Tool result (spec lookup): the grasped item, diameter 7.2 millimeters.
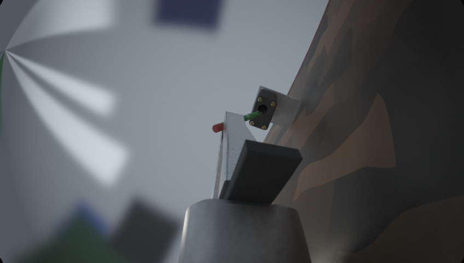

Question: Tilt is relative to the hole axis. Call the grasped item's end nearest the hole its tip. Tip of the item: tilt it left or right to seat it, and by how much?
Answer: Left by 20°
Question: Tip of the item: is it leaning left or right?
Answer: Right.
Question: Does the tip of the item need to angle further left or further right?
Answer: Further left
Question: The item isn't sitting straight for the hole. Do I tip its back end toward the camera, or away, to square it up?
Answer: Away
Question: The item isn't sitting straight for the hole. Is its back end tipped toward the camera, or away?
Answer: Toward
